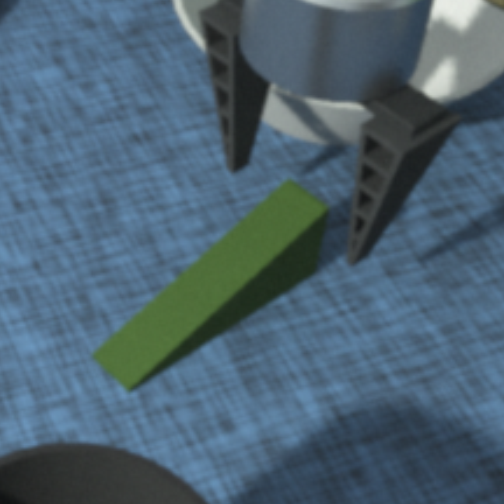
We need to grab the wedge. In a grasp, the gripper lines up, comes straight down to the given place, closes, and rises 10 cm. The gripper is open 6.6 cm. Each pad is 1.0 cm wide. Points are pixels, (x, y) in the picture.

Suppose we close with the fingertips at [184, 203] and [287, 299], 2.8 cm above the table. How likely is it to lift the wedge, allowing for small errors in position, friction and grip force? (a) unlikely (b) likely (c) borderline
c
